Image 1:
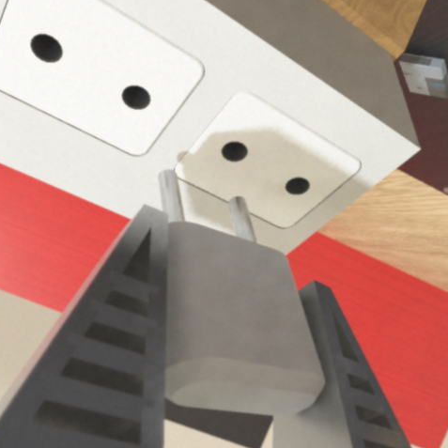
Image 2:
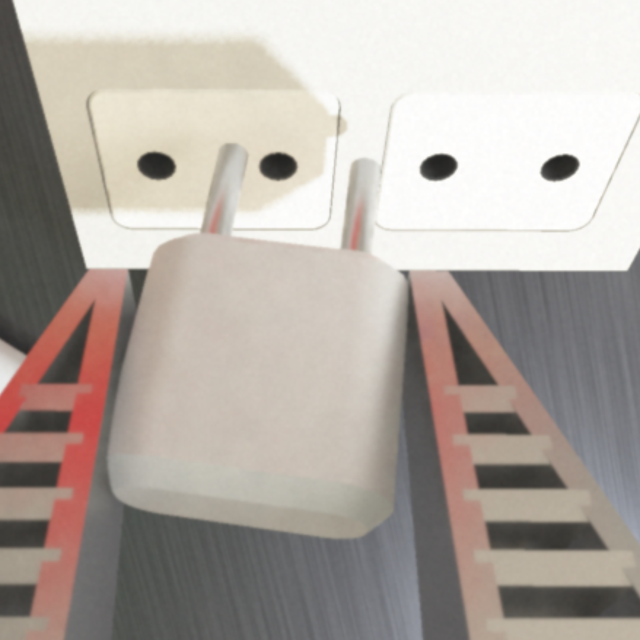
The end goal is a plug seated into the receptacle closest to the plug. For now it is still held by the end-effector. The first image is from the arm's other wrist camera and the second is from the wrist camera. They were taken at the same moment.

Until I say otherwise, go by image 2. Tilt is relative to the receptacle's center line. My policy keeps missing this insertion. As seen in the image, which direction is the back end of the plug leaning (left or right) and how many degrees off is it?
Left, 8 degrees

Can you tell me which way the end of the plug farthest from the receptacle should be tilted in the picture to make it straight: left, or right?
Right

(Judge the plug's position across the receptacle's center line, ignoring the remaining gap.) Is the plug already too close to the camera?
Yes

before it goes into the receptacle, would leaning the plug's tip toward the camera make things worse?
yes

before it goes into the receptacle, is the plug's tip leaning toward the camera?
yes

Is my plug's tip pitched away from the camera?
No.

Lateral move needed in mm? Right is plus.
-12.2 mm
